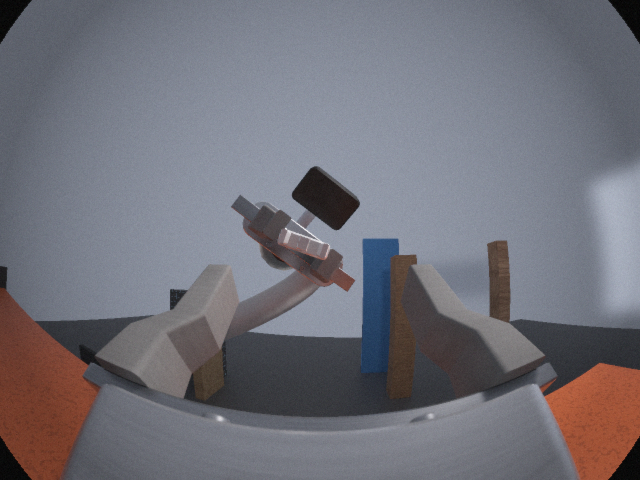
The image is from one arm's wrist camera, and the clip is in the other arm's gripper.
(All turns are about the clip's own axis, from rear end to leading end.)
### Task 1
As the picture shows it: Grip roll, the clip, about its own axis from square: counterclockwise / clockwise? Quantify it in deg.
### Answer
counterclockwise, 17°
